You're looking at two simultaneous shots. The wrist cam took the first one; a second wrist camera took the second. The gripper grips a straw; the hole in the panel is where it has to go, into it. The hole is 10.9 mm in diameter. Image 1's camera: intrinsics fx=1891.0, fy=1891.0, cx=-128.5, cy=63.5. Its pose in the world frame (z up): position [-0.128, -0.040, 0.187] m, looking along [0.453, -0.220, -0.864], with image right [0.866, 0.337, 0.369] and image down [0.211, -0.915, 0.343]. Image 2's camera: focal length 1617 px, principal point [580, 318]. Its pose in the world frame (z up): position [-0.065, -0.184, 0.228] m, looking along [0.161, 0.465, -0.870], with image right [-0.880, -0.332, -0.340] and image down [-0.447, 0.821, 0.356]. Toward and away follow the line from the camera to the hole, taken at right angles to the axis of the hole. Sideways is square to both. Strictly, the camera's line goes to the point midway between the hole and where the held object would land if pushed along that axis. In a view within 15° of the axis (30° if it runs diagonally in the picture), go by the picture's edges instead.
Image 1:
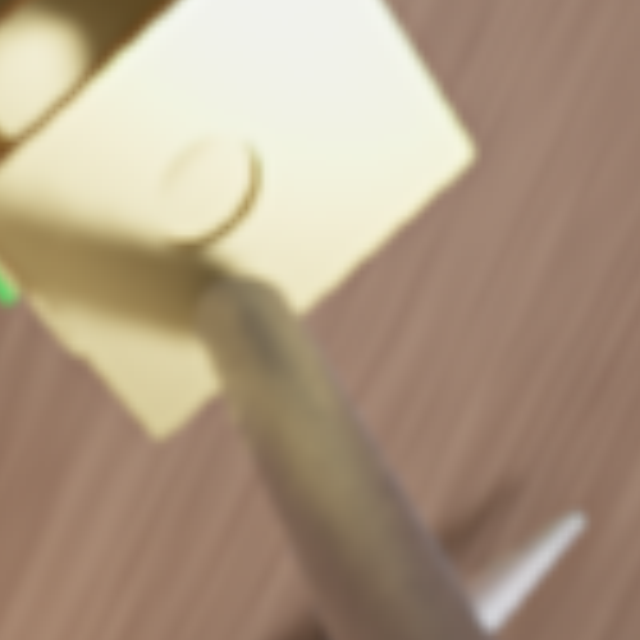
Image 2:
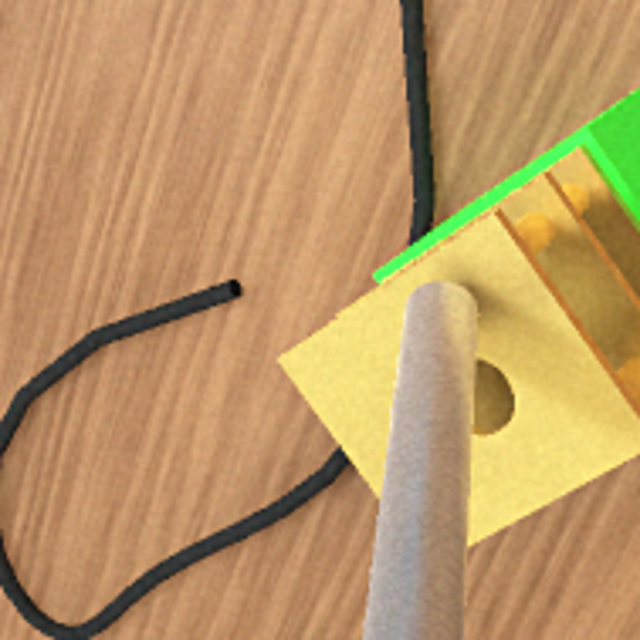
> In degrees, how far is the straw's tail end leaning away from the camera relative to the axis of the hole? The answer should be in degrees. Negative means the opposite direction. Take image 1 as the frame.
-21

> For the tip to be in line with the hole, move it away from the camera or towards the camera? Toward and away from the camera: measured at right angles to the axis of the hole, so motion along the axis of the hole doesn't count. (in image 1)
towards

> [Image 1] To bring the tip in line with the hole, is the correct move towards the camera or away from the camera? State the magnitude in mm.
10.2 mm towards
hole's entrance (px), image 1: [209, 190]
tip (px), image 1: [244, 320]
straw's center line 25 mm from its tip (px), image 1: [306, 440]
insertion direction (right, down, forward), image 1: [-0.37, -0.34, 0.86]
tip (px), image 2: [441, 313]
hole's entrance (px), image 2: [474, 396]
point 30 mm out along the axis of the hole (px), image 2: [366, 505]
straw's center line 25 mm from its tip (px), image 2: [431, 426]
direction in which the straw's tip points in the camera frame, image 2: [-0.03, -0.50, 0.87]
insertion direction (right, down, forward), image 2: [0.34, -0.36, 0.87]
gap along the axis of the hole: 2.8 mm
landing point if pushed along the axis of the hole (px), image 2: [450, 305]
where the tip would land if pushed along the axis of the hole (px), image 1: [227, 306]
